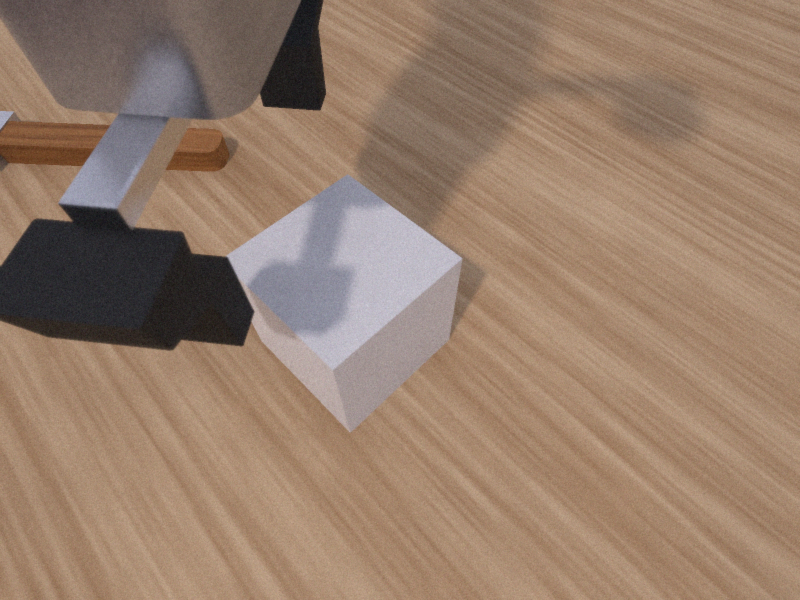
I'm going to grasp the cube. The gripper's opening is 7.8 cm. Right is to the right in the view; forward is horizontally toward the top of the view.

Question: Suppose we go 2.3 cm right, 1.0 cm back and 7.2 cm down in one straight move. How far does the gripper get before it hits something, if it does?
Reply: About 6.6 cm
